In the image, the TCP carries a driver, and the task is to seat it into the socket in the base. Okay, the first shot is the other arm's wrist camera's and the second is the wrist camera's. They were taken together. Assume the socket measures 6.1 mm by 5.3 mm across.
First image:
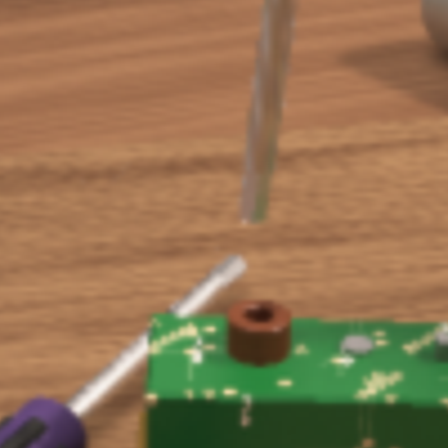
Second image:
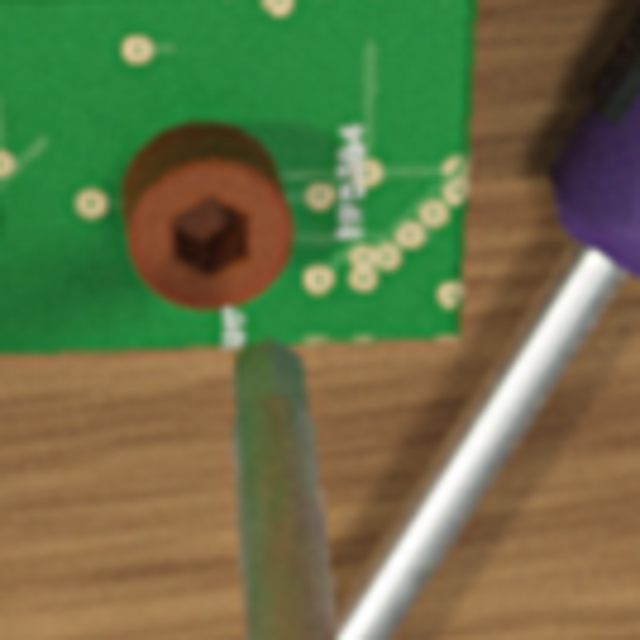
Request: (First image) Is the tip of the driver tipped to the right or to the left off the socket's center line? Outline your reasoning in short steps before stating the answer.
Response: Tip at (252, 217)
30 mm back along its center line: (273, 57)
If it were straight, that would be at (258, 51)
The difference has a component of 15.6 px to the right
At about 6.16 px/mm, that's 15.6 / 6.16 = 2.5 mm
Its rear end leans asin(2.5 / 30) = 5° that way, so its tip points to the left
Answer: left
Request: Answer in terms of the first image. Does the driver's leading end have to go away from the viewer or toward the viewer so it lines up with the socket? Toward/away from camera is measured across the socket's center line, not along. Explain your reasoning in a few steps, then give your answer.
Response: The first image: tip at (252, 217), socket at (259, 313)
The second image: tip at (267, 372), socket at (212, 238)
Let g be the gap along the axis, d the offset away from the first image's camera, and s the offset to the right in the first image
s ≈ -1.9 mm
In the first image it looks 16.7 mm out along the axis: 0.87 g + 0.49 d = 16.7
In the second image it looks 9.5 mm out along the axis: 0.43 g + 0.87 d - 0.24 s = 9.5
Solving: g = 18.5 mm, d = 1.3 mm
Answer: toward
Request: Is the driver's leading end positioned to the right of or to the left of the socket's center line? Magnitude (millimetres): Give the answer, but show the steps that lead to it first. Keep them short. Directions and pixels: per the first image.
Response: Tip at (252, 217), socket at (259, 313)
Gap along the axis ≈ 18.4 mm
Pushed straight in, it lands at (248, 309)
Its miss has a component of 10.7 px to the left
Scale that way ≈ 5.59 px/mm
Offset = 10.7 / 5.59 = 1.9 mm
Answer: 1.9 mm left
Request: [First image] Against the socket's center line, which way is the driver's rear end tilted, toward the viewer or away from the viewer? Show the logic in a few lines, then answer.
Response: Tip at (252, 217)
30 mm back along its center line: (273, 57)
If it were straight, that would be at (258, 51)
The difference has a component of 3.6 px toward the viewer
At about 2.26 px/mm, that's 3.6 / 2.26 = 1.6 mm
Its rear end leans asin(1.6 / 30) = 3° that way, so its tip points away from the viewer
Answer: toward
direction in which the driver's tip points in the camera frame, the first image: [-0.19, 0.77, 0.60]
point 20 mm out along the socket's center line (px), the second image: (243, 364)
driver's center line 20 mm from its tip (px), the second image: (278, 499)
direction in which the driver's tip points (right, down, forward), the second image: [-0.03, -0.51, 0.86]
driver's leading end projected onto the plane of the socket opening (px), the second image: (237, 256)
